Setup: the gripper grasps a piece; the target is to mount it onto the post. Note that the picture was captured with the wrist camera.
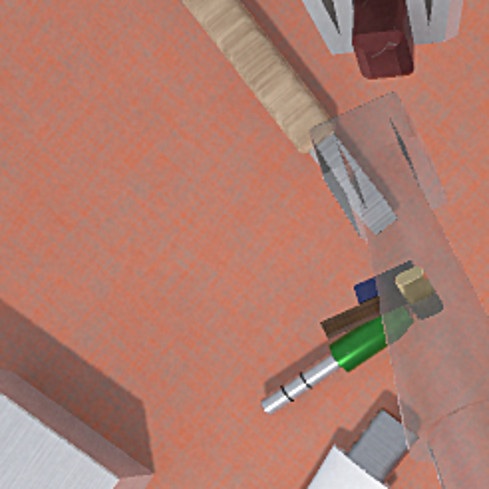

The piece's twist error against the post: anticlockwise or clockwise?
The twist error is anticlockwise.
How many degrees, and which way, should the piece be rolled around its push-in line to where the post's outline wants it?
10° clockwise.
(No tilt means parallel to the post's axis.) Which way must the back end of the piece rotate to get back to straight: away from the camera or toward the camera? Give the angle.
Away from the camera, 4°
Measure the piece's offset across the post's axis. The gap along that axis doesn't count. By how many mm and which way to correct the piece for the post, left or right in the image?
1.0 mm right
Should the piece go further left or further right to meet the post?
right
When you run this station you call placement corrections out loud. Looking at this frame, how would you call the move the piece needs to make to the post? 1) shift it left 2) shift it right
2
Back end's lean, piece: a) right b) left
a
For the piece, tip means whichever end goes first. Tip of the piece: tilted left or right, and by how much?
Left by 14°
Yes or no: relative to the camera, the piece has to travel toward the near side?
Yes
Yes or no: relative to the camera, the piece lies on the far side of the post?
Yes
